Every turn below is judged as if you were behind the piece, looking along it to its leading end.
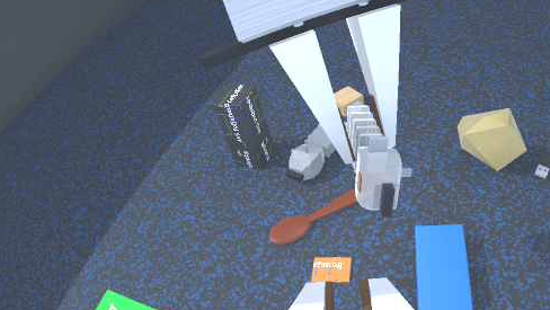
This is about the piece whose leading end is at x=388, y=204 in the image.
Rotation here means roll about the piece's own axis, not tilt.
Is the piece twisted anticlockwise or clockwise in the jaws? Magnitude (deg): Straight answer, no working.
Anticlockwise, 17 degrees
